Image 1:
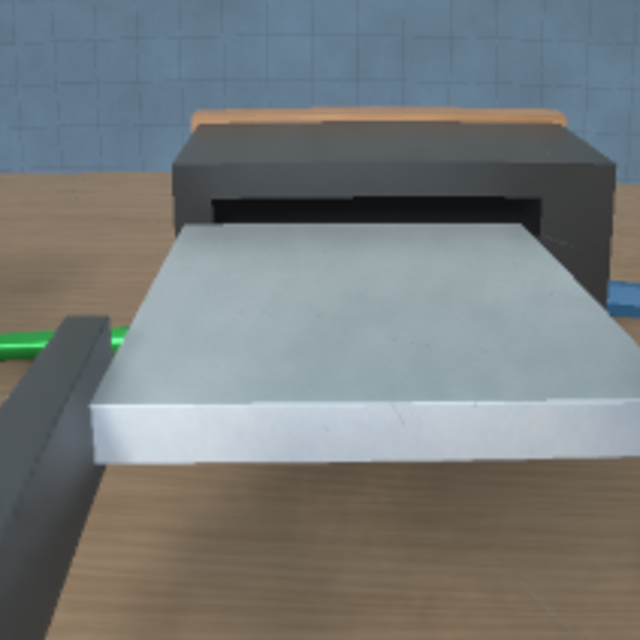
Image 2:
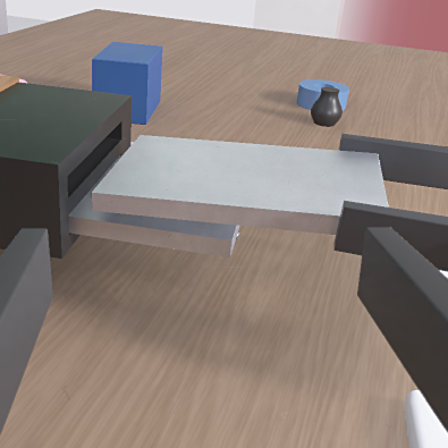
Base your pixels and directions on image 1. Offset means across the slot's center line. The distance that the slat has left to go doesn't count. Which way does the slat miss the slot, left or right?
left
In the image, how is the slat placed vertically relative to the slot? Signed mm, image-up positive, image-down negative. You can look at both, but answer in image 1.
-2 mm
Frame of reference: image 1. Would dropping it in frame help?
No
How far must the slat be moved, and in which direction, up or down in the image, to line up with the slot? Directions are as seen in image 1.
2 mm up
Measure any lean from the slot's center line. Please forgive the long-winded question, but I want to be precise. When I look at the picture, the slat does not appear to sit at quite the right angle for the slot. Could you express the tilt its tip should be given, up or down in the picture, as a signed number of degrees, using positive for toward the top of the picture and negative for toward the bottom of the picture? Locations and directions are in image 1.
+2.7°
